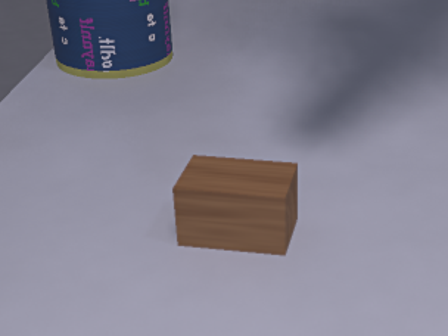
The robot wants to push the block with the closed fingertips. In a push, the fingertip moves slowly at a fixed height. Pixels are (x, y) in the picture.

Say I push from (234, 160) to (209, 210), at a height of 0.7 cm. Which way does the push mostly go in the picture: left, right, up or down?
down

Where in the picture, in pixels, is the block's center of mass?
(238, 204)

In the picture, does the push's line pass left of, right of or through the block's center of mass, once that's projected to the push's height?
Left of it

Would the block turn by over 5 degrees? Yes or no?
Yes
